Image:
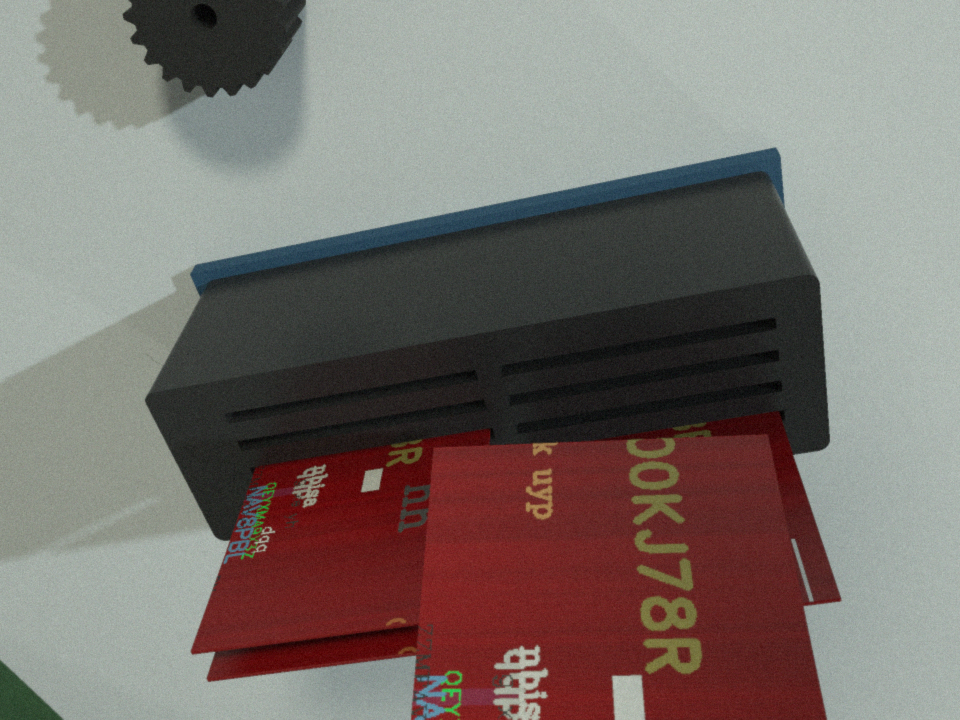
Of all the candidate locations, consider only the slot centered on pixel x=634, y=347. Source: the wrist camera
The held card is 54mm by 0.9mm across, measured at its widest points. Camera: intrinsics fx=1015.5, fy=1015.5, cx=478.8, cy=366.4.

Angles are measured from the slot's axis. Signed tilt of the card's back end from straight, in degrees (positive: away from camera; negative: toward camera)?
+12°

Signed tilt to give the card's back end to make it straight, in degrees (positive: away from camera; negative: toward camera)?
-12°

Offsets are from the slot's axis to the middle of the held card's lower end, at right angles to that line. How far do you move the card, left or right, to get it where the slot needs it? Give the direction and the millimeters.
8.5 mm right

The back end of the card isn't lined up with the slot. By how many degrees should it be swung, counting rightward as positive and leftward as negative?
+2°

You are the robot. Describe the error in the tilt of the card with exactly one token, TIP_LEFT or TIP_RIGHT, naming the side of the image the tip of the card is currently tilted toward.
TIP_RIGHT

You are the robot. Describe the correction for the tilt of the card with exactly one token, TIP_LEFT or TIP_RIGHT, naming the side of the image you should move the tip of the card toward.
TIP_LEFT

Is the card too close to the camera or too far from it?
Too close

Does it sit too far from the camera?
No.

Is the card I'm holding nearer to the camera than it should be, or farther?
It's nearer than it should be.

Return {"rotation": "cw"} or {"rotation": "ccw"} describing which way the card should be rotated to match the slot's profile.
{"rotation": "ccw"}
